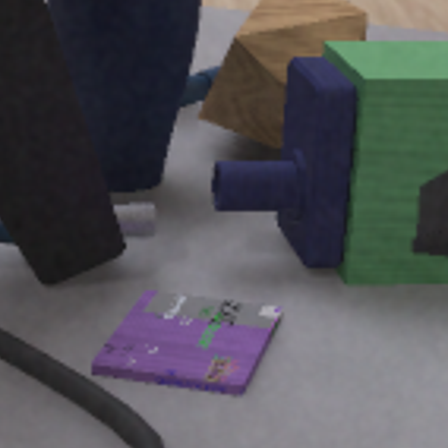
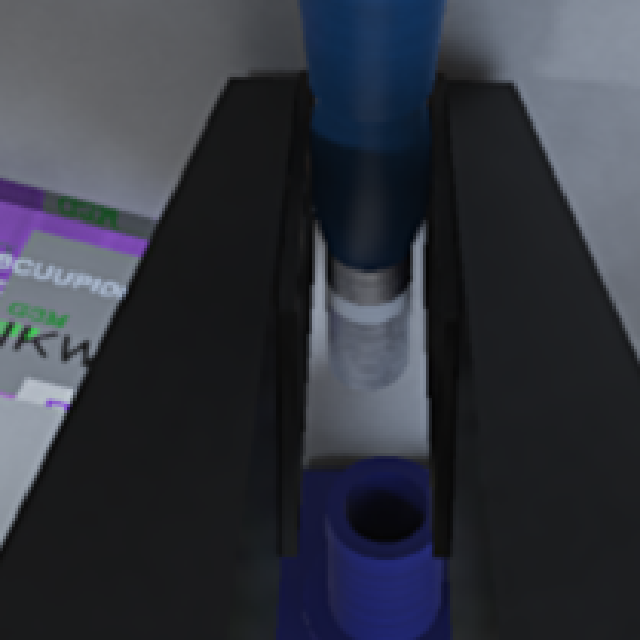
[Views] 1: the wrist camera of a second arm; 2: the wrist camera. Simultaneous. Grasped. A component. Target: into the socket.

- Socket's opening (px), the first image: (216, 186)
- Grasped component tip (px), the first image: (154, 220)
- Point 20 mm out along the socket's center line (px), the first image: (105, 188)
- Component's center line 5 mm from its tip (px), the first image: (126, 221)
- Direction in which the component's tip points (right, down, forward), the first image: [0.99, -0.04, 0.14]
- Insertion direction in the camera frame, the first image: [0.99, -0.04, 0.15]
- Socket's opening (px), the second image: (386, 507)
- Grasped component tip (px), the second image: (367, 357)
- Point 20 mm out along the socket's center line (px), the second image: (388, 353)
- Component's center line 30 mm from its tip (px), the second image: (371, 71)
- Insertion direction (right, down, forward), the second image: [-0.02, 0.63, 0.78]
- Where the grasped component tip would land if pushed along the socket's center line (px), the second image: (367, 442)
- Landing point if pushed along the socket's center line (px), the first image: (216, 219)

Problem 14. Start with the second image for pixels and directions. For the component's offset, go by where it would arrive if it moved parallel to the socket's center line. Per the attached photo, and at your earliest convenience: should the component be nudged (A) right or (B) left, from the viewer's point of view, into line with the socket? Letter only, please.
A
